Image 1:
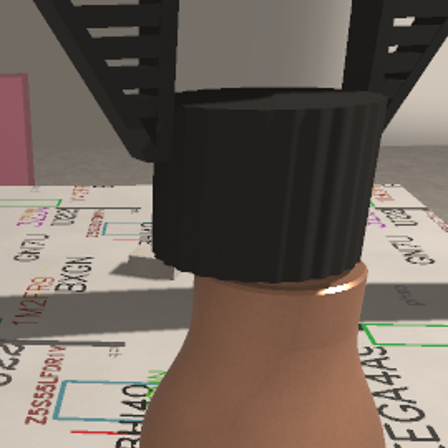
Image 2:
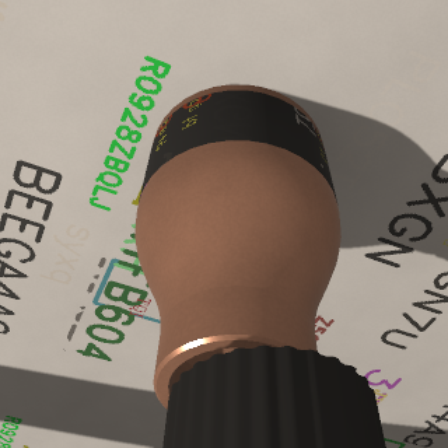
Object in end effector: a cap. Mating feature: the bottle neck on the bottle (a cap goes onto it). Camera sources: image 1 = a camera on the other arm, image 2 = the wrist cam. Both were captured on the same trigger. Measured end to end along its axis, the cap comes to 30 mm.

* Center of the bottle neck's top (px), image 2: (237, 391)
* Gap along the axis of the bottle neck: 3.6 mm
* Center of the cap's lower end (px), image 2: (271, 407)
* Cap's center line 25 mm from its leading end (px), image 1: (265, 123)

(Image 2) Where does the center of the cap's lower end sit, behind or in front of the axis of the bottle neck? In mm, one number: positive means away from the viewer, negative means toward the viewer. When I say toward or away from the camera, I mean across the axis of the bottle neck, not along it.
-0.2
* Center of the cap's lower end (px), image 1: (253, 249)
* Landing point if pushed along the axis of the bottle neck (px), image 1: (251, 266)

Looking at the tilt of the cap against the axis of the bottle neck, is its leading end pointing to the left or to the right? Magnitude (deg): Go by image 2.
Right, 1°
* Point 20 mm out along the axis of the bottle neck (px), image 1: (290, 165)
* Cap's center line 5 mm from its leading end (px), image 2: (272, 432)
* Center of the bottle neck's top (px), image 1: (279, 261)
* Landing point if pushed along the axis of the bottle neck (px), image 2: (270, 390)

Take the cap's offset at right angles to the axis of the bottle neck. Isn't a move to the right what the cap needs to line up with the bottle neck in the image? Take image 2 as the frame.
No

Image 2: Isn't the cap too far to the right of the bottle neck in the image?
Yes
